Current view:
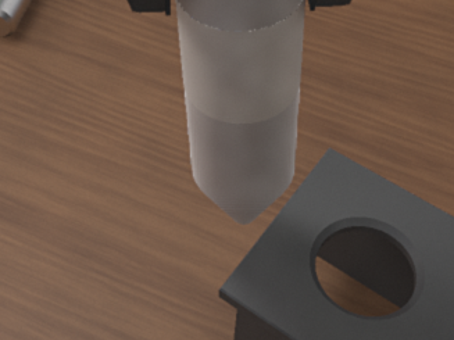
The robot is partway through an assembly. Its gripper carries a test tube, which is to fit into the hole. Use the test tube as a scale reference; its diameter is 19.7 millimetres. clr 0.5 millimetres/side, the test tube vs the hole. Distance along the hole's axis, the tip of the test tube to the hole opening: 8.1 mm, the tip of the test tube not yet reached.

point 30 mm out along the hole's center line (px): [393, 185]
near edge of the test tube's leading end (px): [240, 224]
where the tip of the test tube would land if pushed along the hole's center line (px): [241, 234]
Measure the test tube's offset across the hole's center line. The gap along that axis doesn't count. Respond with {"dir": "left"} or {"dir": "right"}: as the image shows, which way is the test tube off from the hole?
{"dir": "left"}
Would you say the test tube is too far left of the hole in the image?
Yes
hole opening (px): [366, 266]
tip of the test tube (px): [243, 214]
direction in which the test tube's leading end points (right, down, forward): [0.08, 0.68, 0.73]
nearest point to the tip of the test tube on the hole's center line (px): [373, 246]
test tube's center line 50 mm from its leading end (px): [241, 49]
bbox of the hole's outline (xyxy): [316, 222, 417, 313]
